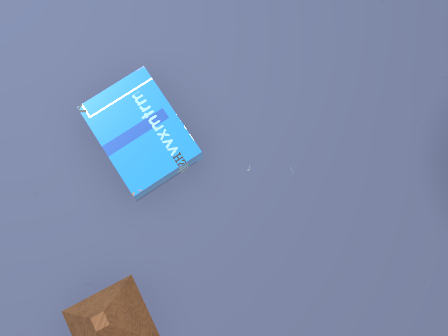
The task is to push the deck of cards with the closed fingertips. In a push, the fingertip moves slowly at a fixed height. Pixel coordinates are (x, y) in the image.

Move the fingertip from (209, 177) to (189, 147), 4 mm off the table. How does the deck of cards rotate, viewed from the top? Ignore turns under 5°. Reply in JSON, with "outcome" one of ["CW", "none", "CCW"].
{"outcome": "CCW"}
